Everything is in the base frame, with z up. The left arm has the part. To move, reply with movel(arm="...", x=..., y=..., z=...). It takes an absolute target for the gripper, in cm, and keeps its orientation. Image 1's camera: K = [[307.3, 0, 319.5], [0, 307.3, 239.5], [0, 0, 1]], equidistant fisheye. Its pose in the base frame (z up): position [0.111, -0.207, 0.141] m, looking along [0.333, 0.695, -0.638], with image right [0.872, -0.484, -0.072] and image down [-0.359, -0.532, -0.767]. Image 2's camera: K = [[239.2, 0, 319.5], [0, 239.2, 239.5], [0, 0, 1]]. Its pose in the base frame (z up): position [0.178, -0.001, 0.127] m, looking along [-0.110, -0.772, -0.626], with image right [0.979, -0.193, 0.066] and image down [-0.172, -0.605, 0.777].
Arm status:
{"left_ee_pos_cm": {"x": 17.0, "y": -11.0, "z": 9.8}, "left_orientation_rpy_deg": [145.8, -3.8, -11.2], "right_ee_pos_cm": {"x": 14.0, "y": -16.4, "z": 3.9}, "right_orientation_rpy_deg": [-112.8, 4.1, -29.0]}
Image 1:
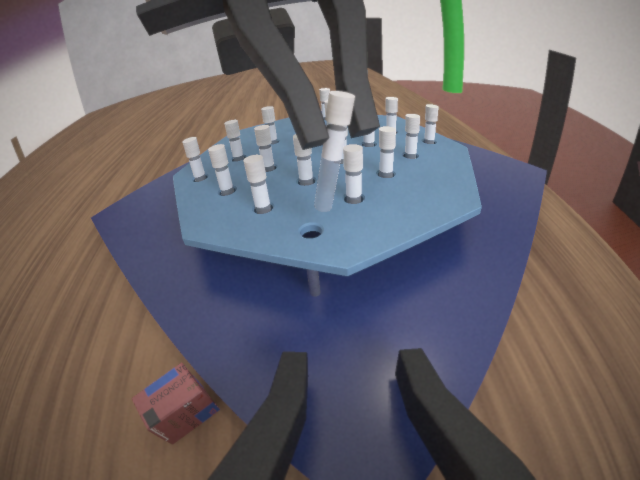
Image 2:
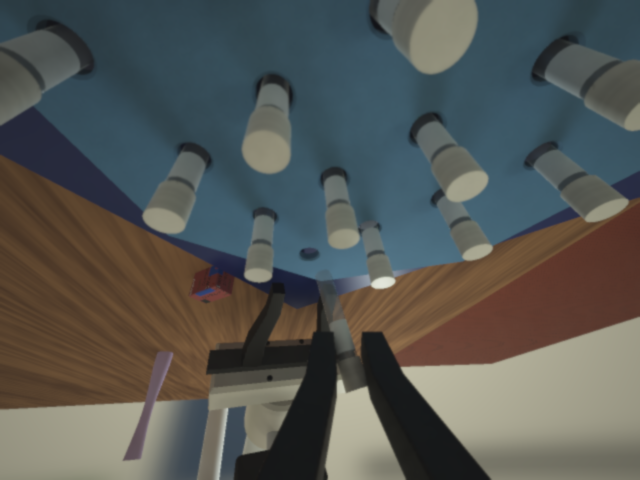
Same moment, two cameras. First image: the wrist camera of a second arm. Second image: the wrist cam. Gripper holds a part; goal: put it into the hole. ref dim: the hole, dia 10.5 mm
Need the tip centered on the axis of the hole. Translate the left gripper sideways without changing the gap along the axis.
movel(arm="left", x=16.4, y=-10.8, z=9.8)
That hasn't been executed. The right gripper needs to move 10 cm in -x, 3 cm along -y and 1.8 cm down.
movel(arm="right", x=4.0, y=-19.4, z=2.1)
